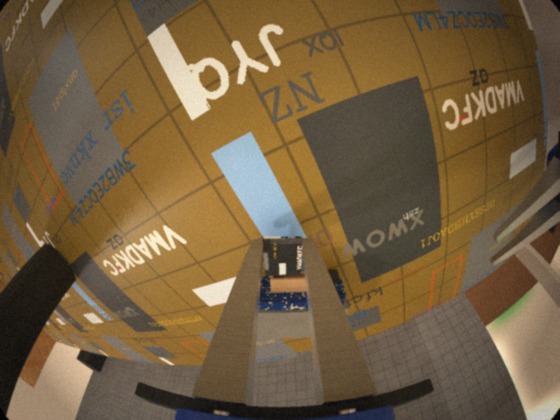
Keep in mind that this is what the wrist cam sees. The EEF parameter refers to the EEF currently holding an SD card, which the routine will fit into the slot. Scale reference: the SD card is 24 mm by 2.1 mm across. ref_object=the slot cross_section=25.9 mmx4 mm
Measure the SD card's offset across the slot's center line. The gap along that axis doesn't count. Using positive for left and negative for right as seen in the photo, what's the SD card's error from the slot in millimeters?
+6.4 mm
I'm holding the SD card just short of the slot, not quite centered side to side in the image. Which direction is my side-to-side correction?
Rightward.
